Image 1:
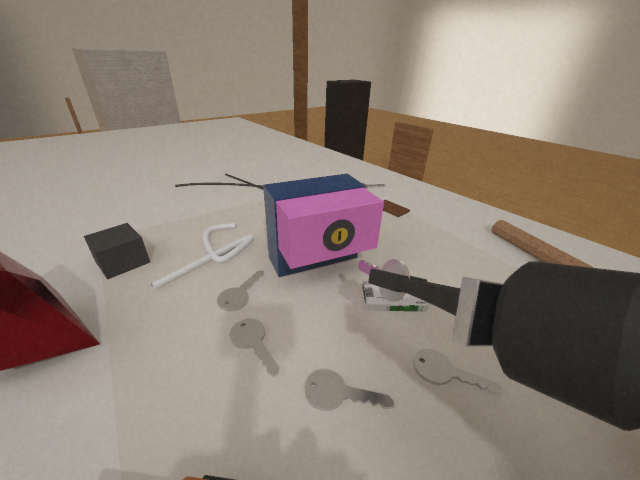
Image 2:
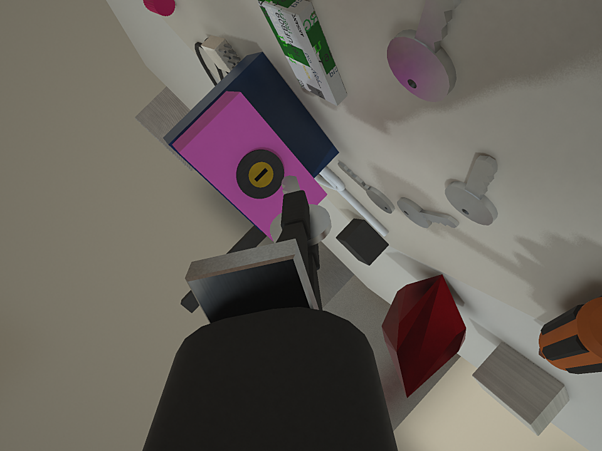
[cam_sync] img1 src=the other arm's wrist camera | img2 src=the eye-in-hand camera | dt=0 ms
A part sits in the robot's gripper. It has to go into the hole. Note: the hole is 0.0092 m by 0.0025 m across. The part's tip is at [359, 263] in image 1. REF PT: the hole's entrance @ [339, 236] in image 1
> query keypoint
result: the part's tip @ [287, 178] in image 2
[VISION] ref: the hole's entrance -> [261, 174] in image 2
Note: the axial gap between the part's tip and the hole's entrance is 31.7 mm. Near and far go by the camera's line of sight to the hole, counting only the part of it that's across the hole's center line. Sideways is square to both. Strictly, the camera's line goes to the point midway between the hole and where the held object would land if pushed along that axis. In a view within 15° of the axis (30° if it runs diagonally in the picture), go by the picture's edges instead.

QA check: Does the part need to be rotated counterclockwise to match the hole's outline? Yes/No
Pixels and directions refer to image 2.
Yes

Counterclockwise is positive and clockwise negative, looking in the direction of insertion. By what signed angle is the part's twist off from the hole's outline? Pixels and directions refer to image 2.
-22°

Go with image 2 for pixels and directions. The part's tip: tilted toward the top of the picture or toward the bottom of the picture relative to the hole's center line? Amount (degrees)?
Up, 20°

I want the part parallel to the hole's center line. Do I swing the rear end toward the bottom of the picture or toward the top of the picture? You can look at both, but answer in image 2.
Up

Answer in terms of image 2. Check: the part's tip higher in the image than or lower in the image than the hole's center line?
Higher

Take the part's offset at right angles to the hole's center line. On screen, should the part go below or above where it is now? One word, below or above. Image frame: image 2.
below
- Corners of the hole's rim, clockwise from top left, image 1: [338, 231], [341, 230], [340, 240], [337, 241]
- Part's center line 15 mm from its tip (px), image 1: [370, 268]
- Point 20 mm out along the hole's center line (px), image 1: [351, 248]
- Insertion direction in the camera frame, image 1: [-0.41, -0.50, 0.77]
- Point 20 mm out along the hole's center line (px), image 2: [272, 182]
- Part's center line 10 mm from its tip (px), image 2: [290, 187]
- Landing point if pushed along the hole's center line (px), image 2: [266, 166]
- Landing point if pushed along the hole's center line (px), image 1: [340, 241]
